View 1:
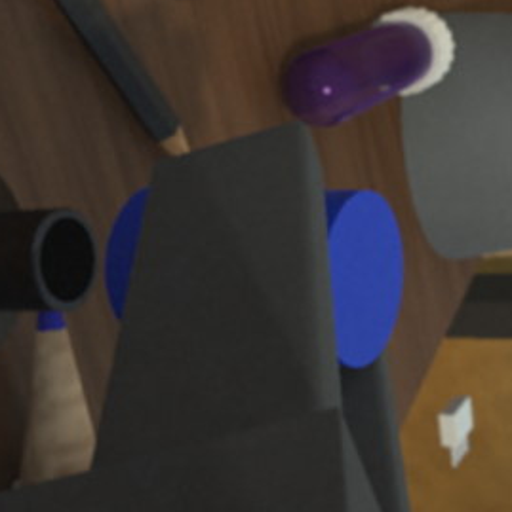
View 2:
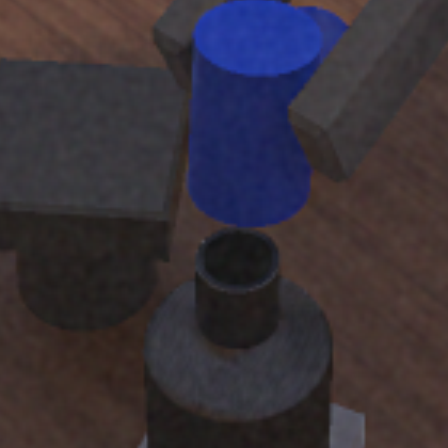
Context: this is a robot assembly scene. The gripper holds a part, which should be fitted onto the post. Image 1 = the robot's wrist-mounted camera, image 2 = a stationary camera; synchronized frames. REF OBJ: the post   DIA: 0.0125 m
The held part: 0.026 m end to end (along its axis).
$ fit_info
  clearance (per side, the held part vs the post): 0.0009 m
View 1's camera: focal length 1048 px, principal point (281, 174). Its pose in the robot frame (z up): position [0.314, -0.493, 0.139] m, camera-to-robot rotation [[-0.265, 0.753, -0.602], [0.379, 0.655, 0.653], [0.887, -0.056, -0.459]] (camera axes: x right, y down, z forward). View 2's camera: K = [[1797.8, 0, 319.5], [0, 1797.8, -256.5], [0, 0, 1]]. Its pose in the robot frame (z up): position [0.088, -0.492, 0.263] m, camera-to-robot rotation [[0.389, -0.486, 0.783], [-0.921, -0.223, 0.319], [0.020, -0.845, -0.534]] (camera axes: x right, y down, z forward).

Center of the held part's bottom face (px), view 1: (155, 261)
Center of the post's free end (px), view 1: (68, 259)
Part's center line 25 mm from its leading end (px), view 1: (353, 277)
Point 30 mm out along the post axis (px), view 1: (292, 254)
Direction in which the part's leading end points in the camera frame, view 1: [-0.85, -0.02, 0.52]
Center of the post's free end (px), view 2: (237, 257)
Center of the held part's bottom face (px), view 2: (248, 186)
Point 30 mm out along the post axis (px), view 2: (236, 106)
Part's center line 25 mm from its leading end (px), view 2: (257, 43)
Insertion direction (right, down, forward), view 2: [-0.02, 0.85, 0.53]
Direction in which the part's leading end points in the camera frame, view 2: [-0.07, 0.89, 0.45]
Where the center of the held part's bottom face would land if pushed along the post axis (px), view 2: (248, 253)
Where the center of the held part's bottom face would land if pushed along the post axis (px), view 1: (58, 263)
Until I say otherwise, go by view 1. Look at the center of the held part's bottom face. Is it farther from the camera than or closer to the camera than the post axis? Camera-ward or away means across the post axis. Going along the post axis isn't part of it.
Closer
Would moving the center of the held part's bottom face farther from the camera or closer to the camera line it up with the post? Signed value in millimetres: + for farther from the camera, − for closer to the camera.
2
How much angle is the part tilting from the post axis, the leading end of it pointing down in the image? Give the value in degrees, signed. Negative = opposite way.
-4.5
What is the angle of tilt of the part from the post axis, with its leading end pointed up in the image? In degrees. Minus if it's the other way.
4.5
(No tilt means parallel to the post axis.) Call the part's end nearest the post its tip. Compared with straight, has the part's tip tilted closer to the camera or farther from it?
Farther from the camera.
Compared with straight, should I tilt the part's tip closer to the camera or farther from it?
Closer to the camera.
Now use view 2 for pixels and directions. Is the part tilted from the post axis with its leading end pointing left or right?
Left
